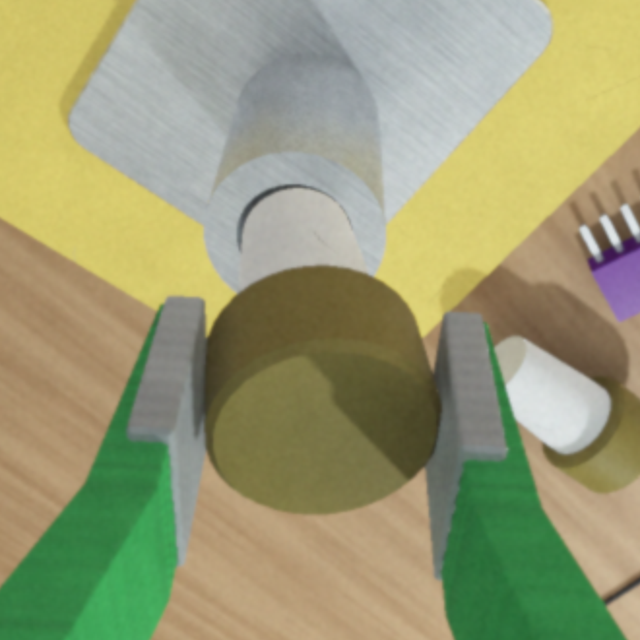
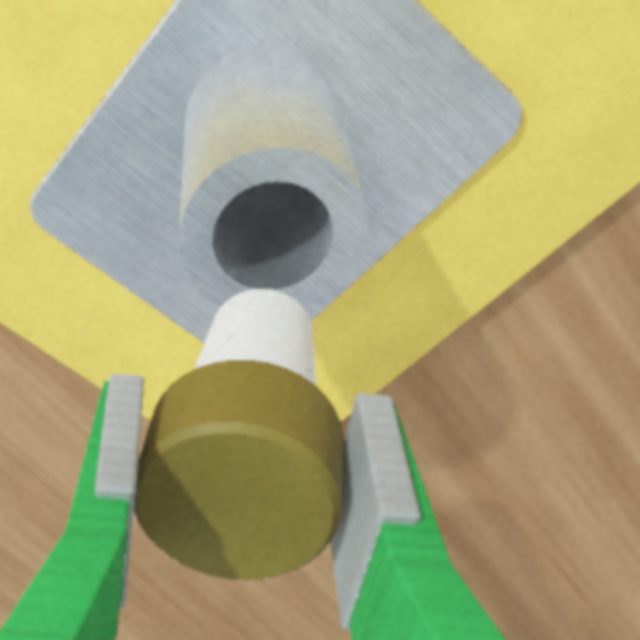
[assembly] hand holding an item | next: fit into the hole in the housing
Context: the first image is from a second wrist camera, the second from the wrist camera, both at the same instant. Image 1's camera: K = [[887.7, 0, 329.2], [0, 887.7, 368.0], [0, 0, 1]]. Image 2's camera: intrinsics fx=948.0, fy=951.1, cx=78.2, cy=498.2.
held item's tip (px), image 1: (296, 236)
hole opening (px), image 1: (294, 237)
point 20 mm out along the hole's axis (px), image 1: (287, 301)
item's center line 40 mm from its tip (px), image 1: (322, 413)
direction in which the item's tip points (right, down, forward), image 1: [-0.10, -0.63, 0.77]
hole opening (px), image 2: (271, 237)
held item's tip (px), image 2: (261, 334)
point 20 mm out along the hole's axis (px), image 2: (278, 300)
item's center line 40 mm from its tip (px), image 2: (236, 489)
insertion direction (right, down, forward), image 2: [0.10, -0.68, 0.72]
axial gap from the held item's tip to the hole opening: 15.8 mm
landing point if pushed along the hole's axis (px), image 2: (258, 284)
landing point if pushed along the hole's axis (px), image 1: (301, 190)
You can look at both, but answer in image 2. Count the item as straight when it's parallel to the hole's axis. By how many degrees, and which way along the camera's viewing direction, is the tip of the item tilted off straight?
3° away from the camera
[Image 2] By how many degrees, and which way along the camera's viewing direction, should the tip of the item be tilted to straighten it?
3° toward the camera
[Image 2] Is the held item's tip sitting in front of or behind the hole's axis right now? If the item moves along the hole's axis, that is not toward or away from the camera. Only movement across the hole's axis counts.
behind
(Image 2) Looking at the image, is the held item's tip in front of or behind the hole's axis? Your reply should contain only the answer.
behind
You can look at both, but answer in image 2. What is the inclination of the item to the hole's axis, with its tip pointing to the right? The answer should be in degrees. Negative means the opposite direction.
7
